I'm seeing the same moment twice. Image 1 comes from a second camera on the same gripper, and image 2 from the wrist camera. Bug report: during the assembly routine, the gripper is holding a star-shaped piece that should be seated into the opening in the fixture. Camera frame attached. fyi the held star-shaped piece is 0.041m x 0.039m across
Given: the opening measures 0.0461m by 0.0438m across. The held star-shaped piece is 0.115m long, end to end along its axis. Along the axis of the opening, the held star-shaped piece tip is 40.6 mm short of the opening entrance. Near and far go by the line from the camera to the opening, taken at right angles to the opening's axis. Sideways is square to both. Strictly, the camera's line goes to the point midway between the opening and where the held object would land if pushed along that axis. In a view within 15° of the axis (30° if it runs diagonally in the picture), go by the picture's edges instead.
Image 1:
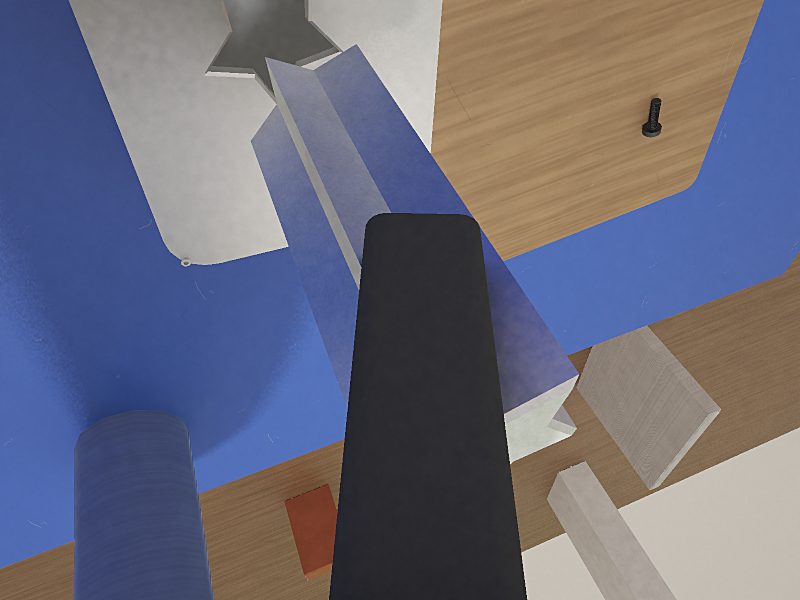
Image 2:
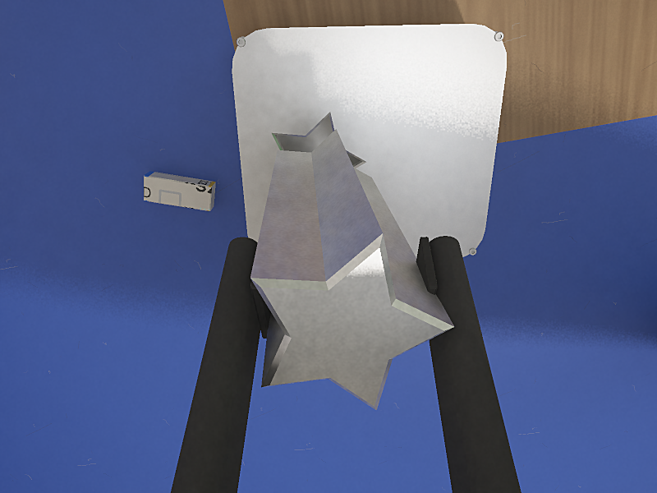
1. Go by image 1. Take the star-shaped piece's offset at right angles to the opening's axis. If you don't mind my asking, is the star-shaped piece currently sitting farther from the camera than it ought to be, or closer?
farther
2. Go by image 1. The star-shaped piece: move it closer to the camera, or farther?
Closer
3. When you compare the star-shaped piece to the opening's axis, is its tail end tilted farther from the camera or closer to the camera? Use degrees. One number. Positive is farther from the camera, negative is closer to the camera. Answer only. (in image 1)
+2
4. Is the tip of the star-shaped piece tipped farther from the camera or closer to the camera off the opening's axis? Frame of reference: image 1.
Closer
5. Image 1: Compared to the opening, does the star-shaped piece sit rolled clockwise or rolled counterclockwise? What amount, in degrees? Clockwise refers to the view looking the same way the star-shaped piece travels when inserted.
0°
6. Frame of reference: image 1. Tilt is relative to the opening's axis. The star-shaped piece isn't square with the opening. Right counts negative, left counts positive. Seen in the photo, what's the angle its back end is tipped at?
2°
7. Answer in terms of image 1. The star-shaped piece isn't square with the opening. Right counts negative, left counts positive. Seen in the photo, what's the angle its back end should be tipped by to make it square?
-2°
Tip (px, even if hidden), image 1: (315, 106)
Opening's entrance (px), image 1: (273, 40)
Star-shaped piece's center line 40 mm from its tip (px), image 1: (358, 190)
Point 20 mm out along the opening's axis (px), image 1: (288, 66)
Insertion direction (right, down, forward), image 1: [-0.37, -0.71, 0.61]
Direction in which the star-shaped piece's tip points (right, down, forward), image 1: [-0.35, -0.74, 0.57]
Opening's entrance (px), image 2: (315, 163)
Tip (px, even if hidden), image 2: (320, 178)
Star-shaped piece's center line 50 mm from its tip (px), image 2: (327, 219)
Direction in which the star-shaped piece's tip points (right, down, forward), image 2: [-0.05, -0.41, 0.91]
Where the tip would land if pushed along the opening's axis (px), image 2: (321, 158)
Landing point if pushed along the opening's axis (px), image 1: (282, 48)
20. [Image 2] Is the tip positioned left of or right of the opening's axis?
Right
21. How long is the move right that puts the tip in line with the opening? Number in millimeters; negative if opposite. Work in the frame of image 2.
-3.1
